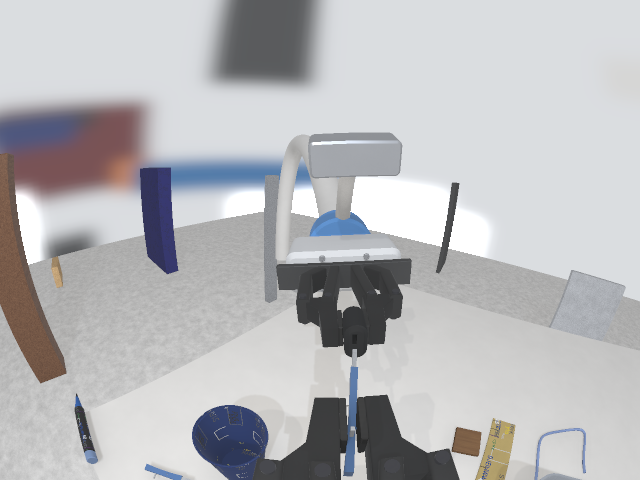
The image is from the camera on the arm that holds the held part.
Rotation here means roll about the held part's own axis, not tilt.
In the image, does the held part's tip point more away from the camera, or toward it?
Away
